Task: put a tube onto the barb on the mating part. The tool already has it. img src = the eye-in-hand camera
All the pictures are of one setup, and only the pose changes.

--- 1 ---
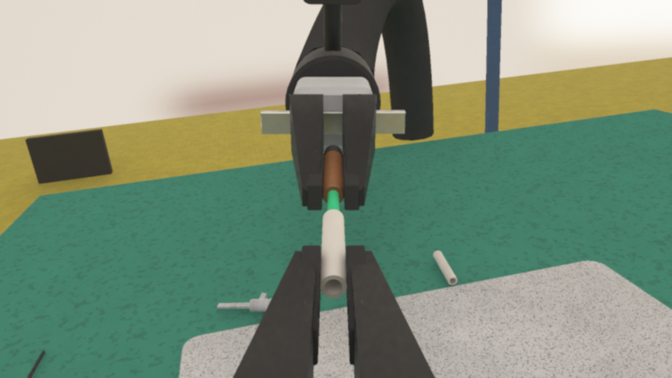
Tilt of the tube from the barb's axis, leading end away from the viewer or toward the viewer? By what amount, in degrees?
0°
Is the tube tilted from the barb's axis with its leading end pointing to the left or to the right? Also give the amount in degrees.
0°
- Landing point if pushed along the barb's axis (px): (333, 213)
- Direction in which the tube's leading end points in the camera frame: [-0.01, -0.38, 0.92]

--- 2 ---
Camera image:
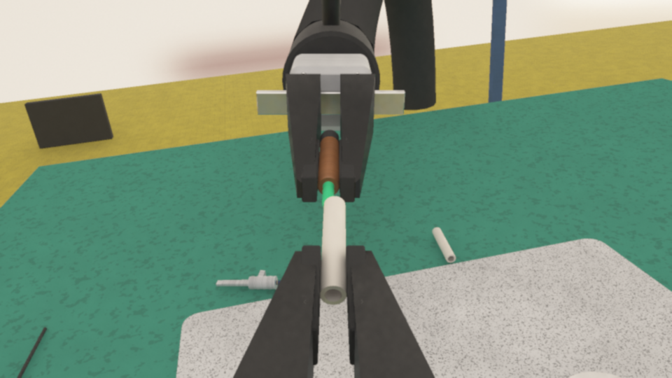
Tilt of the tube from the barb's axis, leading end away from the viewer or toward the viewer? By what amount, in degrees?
7° toward
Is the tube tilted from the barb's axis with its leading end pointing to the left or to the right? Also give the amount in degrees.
0°
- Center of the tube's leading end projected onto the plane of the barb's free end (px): (334, 200)
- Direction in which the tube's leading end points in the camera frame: [0.01, -0.56, 0.83]

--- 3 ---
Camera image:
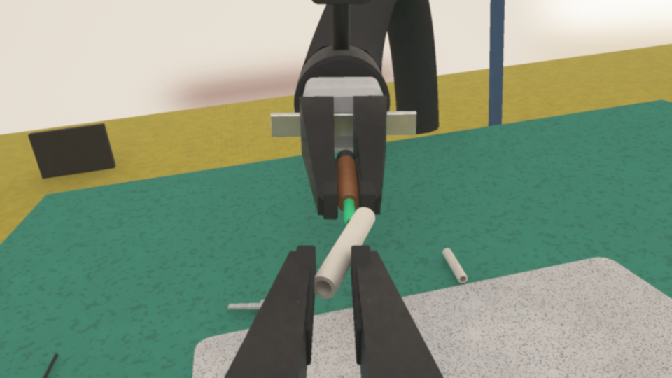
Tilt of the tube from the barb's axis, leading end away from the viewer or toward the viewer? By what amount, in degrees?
0°
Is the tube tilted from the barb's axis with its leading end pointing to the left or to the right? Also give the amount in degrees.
19° right
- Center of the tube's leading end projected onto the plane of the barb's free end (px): (364, 212)
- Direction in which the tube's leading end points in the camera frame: [0.32, -0.41, 0.86]
